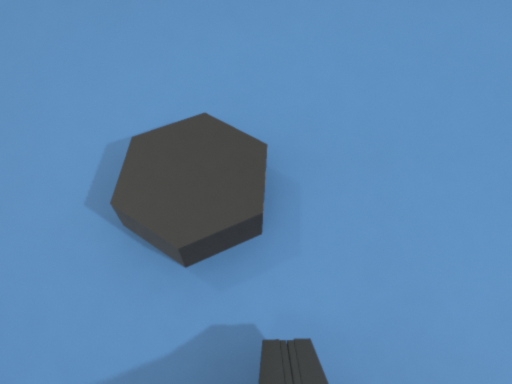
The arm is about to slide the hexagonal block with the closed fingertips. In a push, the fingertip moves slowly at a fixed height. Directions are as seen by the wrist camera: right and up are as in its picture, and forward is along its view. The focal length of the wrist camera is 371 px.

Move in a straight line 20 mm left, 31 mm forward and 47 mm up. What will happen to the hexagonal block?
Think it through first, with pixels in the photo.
The push goes from (286, 365) to (225, 197).
In the photo, it goes mostly up.
The center of mass is at (195, 184).
The push's line passes right of the center of mass.
Pushing up, right of the center of mass, turns it counterclockwise.
Answer: It slides, and turns counterclockwise by about 10° (seen from above).

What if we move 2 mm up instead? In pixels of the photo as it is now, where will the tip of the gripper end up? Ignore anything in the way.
(286, 359)
